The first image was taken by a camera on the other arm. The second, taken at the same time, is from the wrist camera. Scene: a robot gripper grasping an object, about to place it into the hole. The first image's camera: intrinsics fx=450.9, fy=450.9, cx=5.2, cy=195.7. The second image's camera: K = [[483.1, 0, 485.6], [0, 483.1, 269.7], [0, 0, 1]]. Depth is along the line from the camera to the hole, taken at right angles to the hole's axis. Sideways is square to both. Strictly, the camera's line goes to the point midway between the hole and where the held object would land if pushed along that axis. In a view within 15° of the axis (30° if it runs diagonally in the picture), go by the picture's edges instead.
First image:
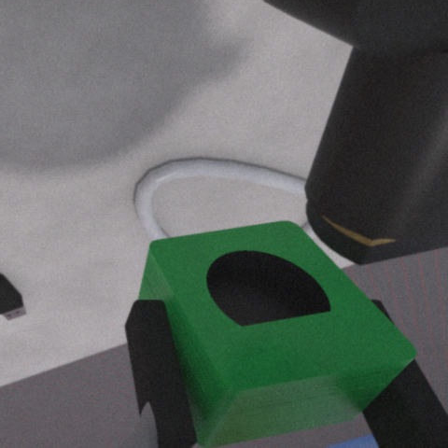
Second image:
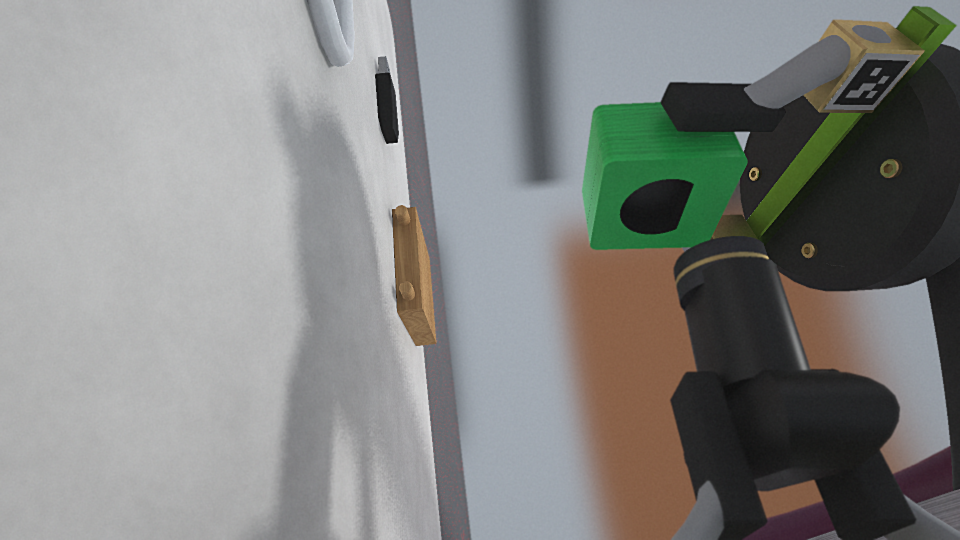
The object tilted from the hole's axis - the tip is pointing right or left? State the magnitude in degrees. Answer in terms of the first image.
right, 4°
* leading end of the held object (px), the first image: (384, 227)
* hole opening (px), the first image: (266, 291)
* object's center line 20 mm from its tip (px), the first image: (443, 114)
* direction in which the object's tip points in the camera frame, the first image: [0.15, 0.76, 0.63]
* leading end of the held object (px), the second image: (719, 260)
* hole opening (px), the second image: (660, 208)
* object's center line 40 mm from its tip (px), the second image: (764, 431)
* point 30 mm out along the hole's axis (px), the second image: (685, 298)
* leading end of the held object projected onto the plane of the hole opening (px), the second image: (695, 190)
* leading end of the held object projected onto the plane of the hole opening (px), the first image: (323, 317)
